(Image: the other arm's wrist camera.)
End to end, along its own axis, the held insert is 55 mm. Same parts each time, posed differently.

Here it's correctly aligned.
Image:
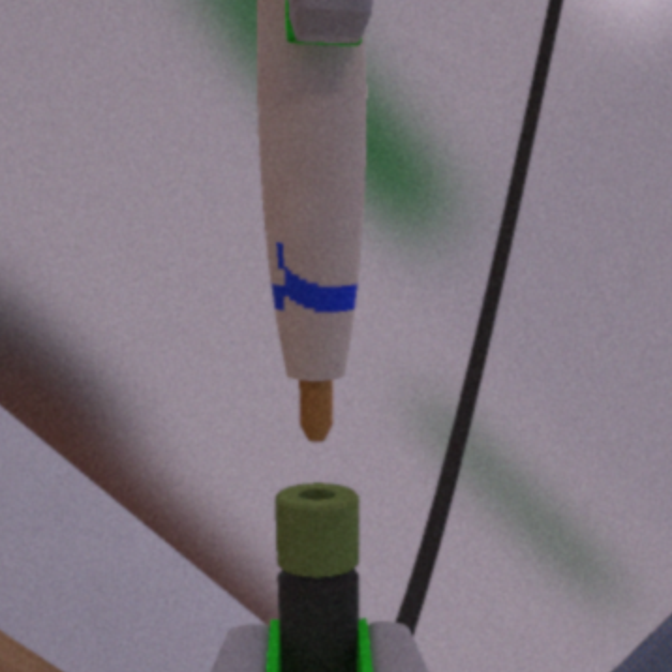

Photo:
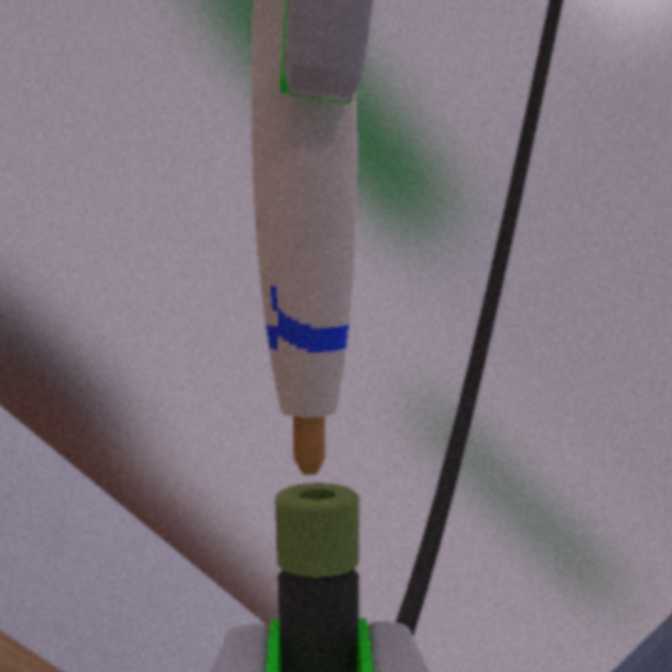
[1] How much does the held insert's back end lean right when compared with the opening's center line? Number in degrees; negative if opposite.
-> 0
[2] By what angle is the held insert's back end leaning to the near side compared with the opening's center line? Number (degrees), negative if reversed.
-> 0
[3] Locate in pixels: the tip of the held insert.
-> [309, 472]
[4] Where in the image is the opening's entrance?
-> [317, 493]

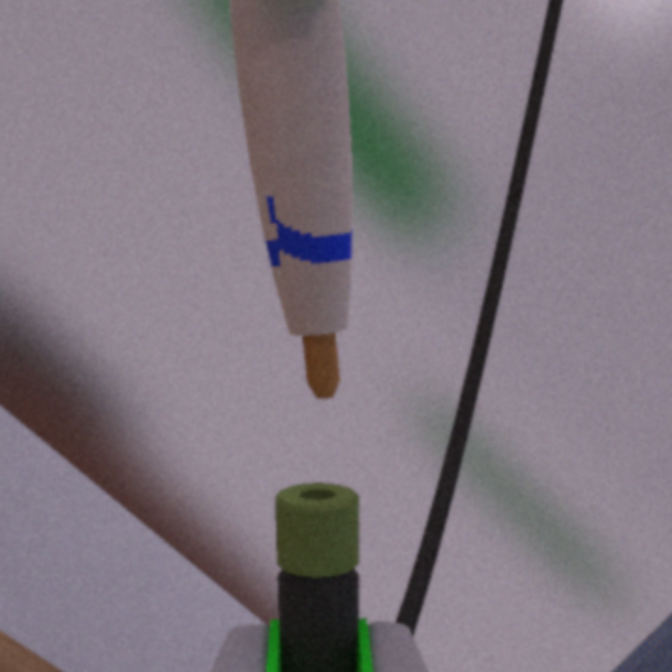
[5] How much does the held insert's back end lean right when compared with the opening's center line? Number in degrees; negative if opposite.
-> -5
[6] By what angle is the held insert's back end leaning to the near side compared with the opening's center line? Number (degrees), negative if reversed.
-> -1
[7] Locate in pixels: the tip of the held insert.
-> [325, 397]
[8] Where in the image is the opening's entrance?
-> [317, 493]

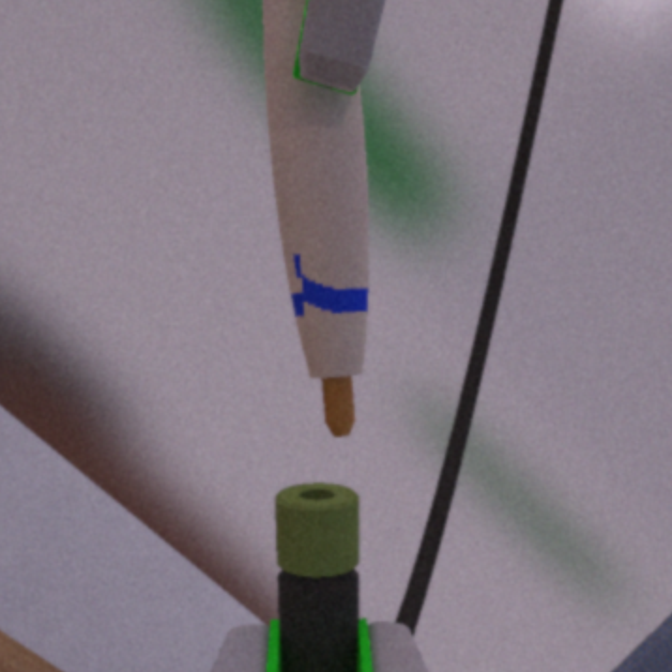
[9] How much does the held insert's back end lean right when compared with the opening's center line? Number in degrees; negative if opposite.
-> -4
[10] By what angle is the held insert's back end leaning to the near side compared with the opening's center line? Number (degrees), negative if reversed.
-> -7
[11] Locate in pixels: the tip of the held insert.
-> [341, 435]
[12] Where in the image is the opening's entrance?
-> [317, 493]

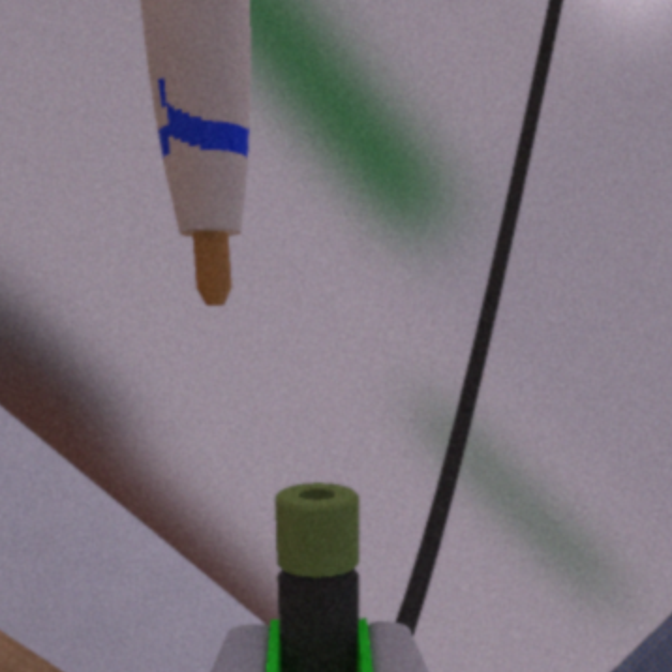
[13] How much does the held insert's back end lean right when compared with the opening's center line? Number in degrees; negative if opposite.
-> -1
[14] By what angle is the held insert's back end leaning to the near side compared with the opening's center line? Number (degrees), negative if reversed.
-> -10
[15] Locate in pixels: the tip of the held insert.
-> [215, 305]
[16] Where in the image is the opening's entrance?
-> [317, 493]

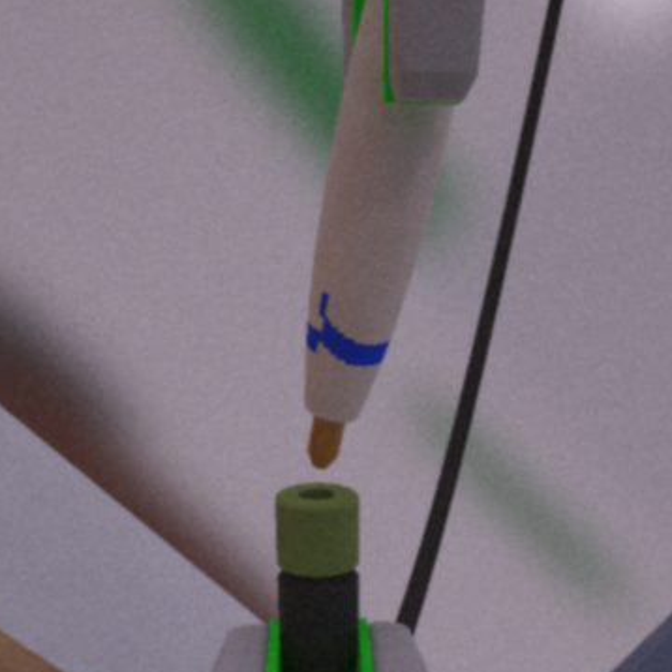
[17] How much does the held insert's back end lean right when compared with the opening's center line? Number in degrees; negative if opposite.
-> 11
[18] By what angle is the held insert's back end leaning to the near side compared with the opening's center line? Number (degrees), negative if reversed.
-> 12
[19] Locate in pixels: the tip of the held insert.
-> [319, 465]
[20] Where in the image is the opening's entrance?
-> [317, 493]

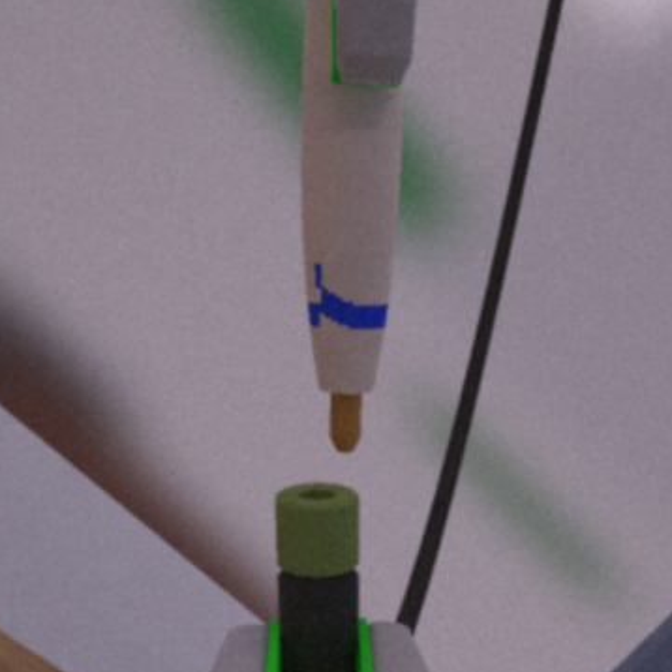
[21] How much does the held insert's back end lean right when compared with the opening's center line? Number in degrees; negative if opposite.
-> 1
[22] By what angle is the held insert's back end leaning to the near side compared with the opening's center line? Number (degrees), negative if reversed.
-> -3
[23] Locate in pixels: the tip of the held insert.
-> [345, 451]
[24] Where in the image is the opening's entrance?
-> [317, 493]

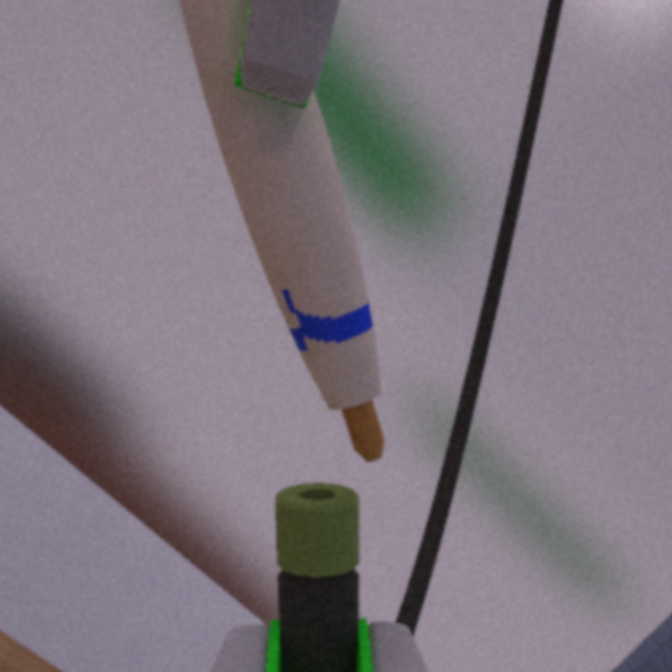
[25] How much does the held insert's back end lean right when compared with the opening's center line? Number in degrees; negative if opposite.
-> -18
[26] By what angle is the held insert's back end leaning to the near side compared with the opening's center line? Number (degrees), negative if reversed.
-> 1
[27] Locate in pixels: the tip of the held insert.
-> [373, 458]
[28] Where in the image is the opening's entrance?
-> [317, 493]
